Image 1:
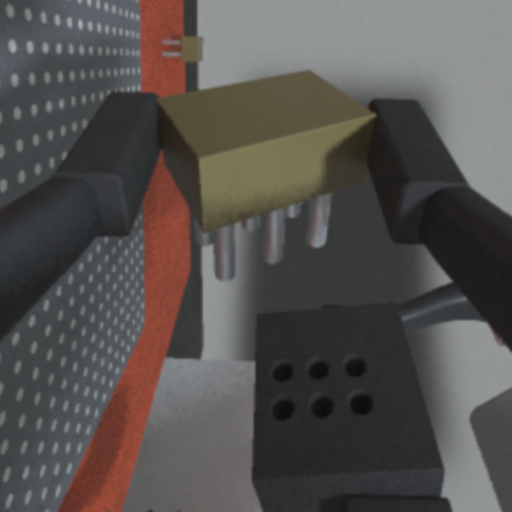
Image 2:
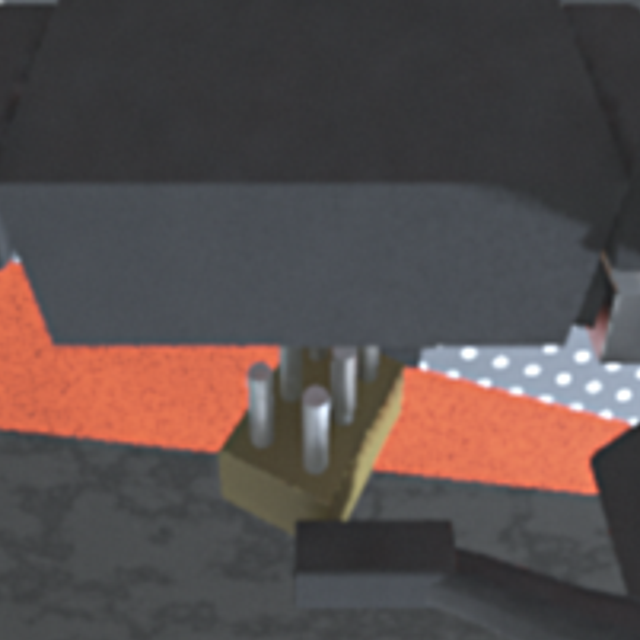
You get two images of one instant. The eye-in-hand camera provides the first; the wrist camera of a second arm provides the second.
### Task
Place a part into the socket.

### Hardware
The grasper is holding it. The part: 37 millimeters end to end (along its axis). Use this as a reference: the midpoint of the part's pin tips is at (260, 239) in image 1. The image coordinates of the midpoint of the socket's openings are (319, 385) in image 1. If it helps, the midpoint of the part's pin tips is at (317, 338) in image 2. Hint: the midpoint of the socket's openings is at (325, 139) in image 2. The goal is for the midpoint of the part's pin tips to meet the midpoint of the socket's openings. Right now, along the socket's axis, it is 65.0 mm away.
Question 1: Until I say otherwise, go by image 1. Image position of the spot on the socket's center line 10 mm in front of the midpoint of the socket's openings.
(316, 368)
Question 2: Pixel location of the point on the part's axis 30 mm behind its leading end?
(263, 134)
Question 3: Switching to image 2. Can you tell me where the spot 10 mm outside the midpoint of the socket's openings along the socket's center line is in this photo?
(324, 188)
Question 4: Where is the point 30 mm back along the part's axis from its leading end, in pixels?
(316, 433)
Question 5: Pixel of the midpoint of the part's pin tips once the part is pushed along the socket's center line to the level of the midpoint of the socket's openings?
(320, 94)
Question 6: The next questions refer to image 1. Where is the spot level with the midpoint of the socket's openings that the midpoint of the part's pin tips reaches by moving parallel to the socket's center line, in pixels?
(291, 386)
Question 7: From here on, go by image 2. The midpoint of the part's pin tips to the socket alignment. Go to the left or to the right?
right
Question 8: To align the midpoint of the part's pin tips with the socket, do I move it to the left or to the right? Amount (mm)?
right, 1 mm
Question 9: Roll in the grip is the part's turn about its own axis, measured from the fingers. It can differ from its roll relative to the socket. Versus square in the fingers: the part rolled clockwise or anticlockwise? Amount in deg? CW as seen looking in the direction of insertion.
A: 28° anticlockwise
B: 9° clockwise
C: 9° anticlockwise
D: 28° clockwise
A
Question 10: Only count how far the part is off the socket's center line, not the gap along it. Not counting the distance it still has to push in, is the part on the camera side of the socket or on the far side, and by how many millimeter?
On the far side, 9 mm.
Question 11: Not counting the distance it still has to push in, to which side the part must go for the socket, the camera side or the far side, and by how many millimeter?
To the camera side, 9 mm.
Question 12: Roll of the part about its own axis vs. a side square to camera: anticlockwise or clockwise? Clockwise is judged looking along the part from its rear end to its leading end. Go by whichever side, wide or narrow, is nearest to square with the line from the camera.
anticlockwise
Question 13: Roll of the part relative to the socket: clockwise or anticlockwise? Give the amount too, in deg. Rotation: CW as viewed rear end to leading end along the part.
anticlockwise, 28°
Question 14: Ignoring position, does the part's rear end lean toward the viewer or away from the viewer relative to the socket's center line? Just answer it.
toward
